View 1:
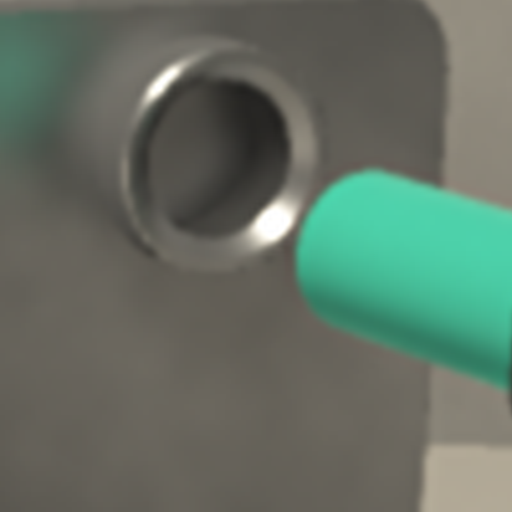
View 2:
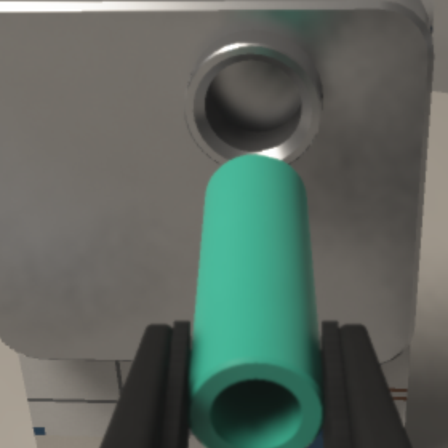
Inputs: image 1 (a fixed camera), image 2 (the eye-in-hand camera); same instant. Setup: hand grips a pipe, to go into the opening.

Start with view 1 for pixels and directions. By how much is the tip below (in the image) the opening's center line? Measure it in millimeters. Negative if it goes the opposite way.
4
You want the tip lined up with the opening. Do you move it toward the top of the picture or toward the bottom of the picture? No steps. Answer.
up
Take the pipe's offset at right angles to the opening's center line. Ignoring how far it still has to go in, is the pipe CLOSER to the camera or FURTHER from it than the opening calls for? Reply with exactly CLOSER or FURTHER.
FURTHER
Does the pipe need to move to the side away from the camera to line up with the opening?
No
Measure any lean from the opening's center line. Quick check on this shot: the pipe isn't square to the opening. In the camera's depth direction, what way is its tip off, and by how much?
Toward the camera, 4°
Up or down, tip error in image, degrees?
Down 2°
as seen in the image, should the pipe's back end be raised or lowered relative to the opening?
it should be lowered.
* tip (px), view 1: [363, 251]
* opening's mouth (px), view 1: [228, 162]
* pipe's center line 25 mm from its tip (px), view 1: [501, 297]
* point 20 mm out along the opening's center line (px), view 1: [314, 195]
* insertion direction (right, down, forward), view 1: [-0.43, -0.27, 0.86]
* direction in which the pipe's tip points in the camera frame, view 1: [-0.49, -0.25, 0.83]
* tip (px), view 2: [256, 200]
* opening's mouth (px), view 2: [252, 111]
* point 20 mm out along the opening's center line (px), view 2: [243, 156]
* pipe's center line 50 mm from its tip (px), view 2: [256, 374]
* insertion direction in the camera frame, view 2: [0.08, -0.57, 0.82]
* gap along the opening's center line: 27 mm
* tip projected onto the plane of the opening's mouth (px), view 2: [266, 135]
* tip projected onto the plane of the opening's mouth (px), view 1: [246, 204]
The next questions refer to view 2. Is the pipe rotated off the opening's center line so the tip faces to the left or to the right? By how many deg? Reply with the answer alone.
left, 4 deg
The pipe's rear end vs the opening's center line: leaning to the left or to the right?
right
